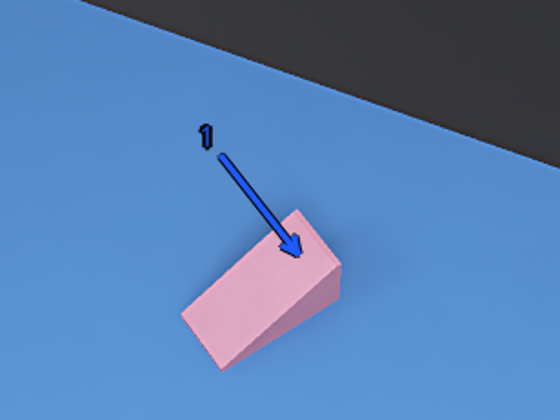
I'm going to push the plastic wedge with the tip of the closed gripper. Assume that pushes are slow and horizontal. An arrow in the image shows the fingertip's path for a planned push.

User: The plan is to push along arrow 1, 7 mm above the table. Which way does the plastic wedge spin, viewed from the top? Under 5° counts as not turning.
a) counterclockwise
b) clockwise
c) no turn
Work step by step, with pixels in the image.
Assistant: The push goes from [221, 156] to [297, 253].
In the image, it goes mostly down.
The center of mass is at [275, 286].
The push's line passes right of the center of mass.
Pushing down, right of the center of mass, turns it clockwise.
Answer: b
